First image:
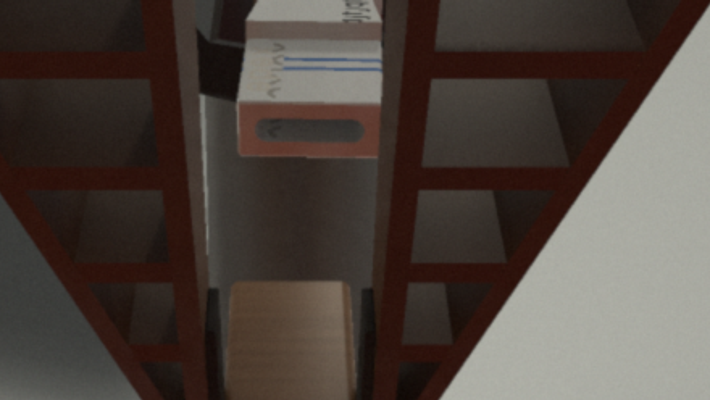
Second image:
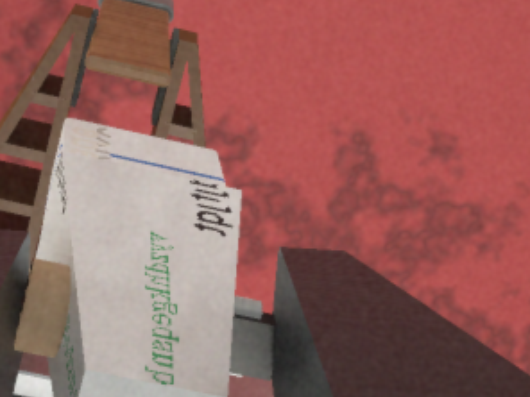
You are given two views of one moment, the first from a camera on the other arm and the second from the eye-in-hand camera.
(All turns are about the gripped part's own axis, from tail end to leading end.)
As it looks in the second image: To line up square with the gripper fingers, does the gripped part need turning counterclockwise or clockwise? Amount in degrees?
10.6 deg counterclockwise
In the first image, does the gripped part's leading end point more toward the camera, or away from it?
Toward
